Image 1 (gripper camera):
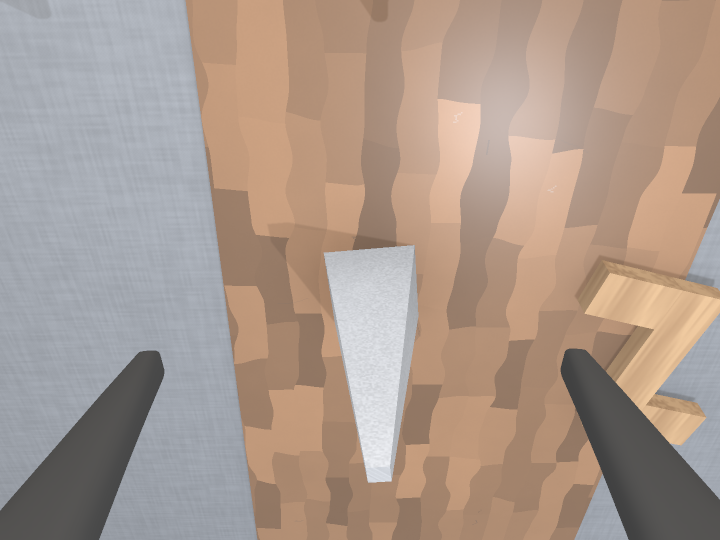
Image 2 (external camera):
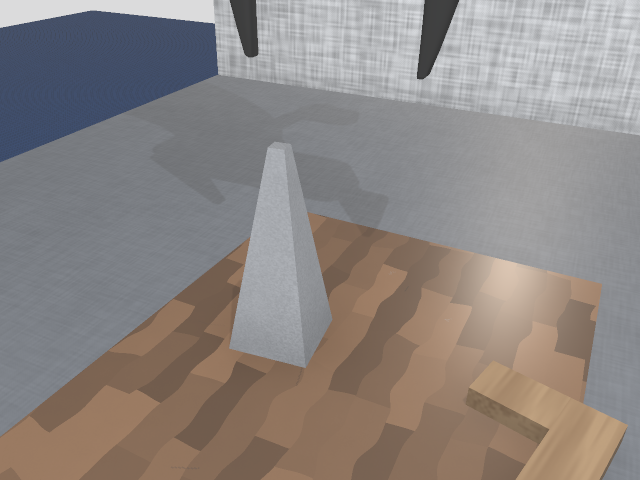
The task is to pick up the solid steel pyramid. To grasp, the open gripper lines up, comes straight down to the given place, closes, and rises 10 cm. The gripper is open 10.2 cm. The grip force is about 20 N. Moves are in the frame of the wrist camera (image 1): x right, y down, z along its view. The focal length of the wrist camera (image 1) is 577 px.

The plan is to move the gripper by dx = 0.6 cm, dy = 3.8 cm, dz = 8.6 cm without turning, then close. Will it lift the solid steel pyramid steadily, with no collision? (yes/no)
yes
